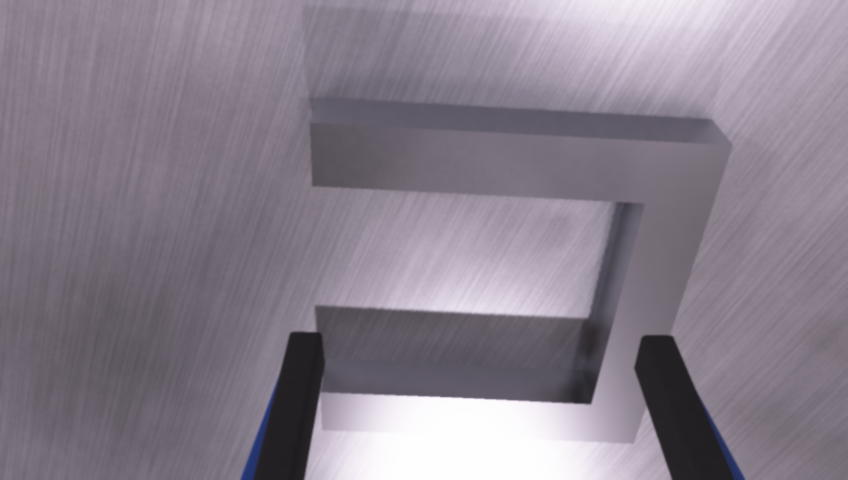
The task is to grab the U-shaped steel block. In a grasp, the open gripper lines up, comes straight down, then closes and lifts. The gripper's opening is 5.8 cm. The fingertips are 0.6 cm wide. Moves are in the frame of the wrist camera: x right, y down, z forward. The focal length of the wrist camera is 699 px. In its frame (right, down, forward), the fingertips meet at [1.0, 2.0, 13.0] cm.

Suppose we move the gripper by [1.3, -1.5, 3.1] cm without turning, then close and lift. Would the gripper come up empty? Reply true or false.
true

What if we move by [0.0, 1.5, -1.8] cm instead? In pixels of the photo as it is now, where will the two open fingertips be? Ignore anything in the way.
[307, 460] and [671, 464]

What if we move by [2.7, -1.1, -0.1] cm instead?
[470, 292] and [785, 294]

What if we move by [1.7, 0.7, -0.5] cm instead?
[415, 394] and [741, 398]

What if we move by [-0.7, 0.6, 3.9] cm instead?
[318, 348] and [559, 350]

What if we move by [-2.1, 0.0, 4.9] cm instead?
[269, 318] and [496, 320]
